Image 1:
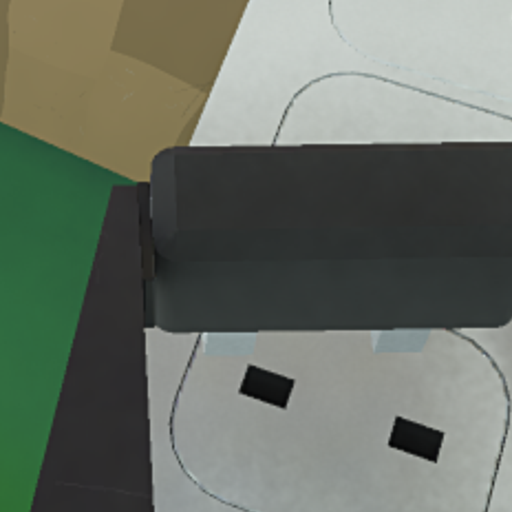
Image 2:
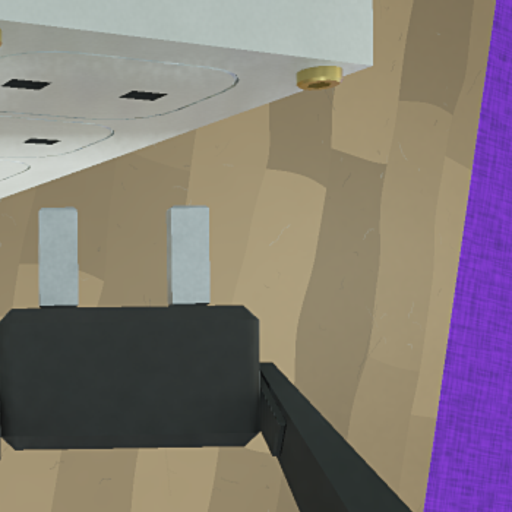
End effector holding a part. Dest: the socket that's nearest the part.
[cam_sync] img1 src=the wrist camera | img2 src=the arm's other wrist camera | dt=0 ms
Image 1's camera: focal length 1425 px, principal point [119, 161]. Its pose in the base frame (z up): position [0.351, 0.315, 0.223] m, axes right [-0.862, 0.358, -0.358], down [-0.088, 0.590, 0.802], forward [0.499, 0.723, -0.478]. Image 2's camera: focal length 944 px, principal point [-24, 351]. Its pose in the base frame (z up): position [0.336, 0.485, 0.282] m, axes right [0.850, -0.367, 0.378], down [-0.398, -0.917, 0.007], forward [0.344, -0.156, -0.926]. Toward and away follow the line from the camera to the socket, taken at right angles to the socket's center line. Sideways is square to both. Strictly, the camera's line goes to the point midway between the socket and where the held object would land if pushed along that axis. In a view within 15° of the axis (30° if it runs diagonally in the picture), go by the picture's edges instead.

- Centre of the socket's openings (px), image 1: [340, 412]
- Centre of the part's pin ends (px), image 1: [311, 341]
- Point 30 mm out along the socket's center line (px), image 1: [372, 324]
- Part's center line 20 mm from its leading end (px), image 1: [330, 273]
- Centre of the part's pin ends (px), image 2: [122, 207]
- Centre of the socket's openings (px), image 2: [86, 90]
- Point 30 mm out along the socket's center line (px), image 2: [88, 271]
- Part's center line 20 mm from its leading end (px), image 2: [123, 326]
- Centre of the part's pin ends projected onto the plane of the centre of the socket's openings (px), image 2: [120, 93]
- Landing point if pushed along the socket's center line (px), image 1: [296, 395]

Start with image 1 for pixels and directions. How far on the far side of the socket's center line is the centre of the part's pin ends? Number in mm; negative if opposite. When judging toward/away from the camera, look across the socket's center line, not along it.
0.2

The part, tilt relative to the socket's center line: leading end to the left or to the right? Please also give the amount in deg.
0°

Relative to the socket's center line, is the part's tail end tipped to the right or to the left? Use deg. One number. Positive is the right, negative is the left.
0

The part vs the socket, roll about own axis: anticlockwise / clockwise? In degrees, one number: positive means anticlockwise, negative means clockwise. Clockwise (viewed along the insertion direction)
22

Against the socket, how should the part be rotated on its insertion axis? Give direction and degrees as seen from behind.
Clockwise 22°

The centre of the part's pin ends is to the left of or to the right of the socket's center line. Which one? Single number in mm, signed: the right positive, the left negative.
-6.7

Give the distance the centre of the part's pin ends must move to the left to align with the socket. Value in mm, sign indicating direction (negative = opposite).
-6.7
